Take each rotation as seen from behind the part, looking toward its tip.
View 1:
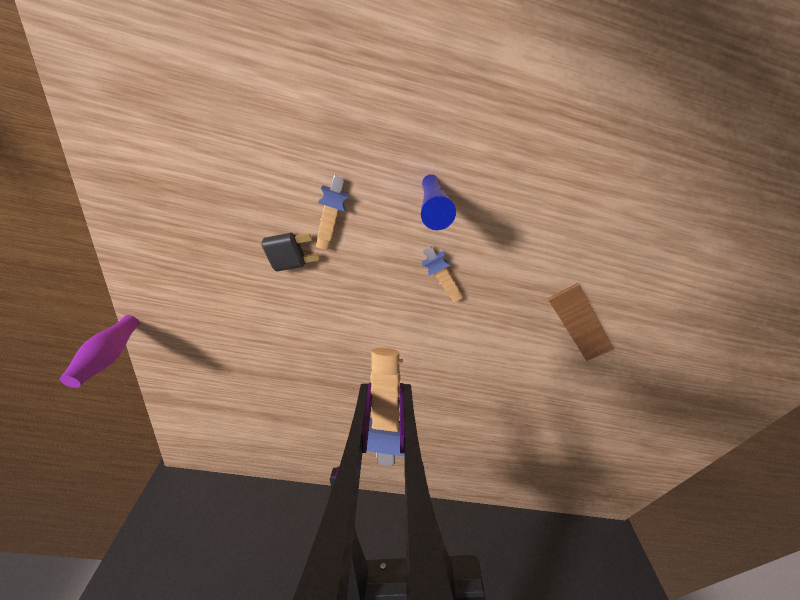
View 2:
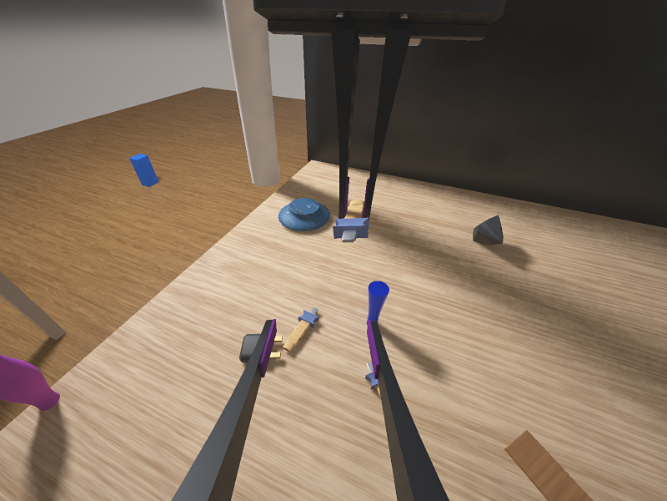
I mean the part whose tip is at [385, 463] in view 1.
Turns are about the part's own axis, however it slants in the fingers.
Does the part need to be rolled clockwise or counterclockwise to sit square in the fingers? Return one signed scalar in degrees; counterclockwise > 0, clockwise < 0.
9

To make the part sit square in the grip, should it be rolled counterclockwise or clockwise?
Counterclockwise

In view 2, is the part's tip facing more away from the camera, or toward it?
Toward
